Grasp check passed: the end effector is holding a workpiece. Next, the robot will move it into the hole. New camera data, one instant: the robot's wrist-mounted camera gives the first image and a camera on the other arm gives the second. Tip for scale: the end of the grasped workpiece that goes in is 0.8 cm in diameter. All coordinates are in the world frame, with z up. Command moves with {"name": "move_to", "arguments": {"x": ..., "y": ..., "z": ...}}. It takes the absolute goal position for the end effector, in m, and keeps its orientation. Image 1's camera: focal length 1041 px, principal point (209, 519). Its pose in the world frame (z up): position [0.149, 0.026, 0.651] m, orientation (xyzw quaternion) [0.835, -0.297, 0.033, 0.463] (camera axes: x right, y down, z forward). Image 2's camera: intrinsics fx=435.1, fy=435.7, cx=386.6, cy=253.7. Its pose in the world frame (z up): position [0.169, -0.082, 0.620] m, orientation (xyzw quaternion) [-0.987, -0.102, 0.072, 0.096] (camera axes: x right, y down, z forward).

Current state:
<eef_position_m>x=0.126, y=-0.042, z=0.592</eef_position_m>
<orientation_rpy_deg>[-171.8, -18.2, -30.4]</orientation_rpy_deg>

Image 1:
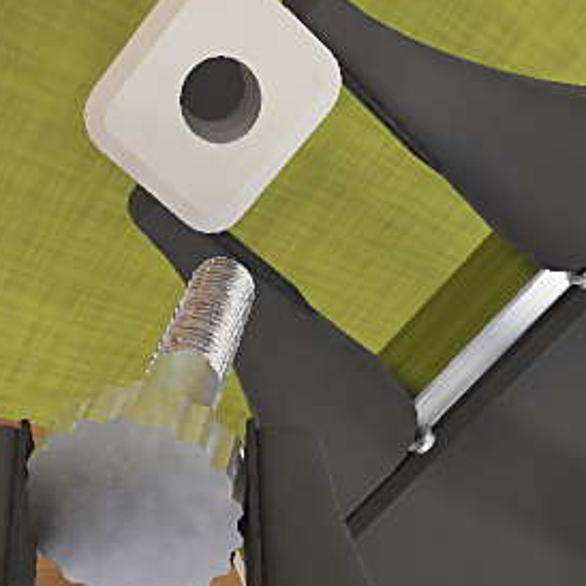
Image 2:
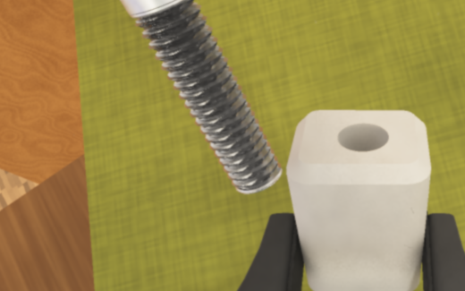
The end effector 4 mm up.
{"name": "move_to", "arguments": {"x": 0.126, "y": -0.042, "z": 0.596}}

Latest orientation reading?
[-171.8, -18.2, -30.4]
